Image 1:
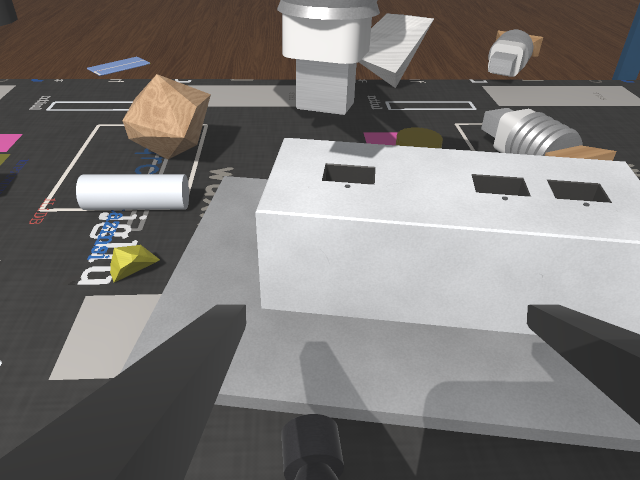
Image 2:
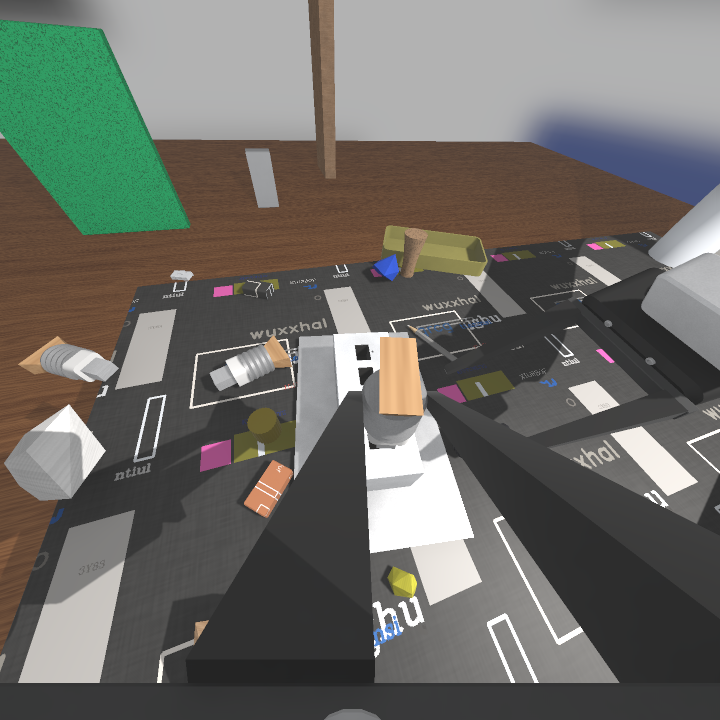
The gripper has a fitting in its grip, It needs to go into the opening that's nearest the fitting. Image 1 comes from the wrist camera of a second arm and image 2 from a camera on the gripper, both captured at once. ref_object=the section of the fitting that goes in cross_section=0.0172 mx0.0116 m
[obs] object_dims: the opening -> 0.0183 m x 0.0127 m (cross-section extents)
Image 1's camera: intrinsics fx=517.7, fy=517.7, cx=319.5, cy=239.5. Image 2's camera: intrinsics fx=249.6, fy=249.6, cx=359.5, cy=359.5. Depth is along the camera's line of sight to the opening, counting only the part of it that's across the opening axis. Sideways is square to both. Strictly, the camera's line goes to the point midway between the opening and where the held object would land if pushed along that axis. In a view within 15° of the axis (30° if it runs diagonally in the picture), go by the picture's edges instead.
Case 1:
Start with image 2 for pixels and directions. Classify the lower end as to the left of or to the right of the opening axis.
right
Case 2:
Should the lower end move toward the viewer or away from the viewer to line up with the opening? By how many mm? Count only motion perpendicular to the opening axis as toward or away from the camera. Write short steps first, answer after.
Image 2: lower end at [385, 435], opening at [376, 436]
Image 1: lower end at [325, 106], opening at [349, 173]
Let g be the gap along the axis, d the offset away from image 2's camera, and s the offset to the right in image 2
s ≈ 5.6 mm
In image 2 it looks 2.2 mm out along the axis: 0.38 g + 0.93 d - 0.03 s = 2.2
In image 1 it looks 22.1 mm out along the axis: 0.87 g - 0.24 d - 0.42 s = 22.1
Solving: g = 25.9 mm, d = -8.0 mm
So: away, 8.0 mm
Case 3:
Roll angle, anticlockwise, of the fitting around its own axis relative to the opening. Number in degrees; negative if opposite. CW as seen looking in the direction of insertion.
-10
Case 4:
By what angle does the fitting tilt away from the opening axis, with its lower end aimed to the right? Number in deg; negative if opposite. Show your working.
Lower end at [385, 435]
50 mm back along its center line: [393, 398]
If it were straight, that would be at [399, 397]
The difference has a component of 5.7 px to the left
At about 2.06 px/mm, that's 5.7 / 2.06 = 2.8 mm
Its back end leans asin(2.8 / 50) = 3° that way, so its lower end points to the right
So: 3
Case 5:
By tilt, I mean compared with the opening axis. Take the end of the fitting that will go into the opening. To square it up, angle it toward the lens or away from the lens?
Toward the lens
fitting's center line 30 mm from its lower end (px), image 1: [328, 11]
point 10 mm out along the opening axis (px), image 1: [350, 149]
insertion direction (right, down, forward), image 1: [-0.02, 0.80, 0.60]
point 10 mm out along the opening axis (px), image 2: [378, 430]
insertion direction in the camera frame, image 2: [-0.06, 0.61, 0.79]
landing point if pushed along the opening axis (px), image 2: [380, 448]
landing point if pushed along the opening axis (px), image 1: [323, 173]
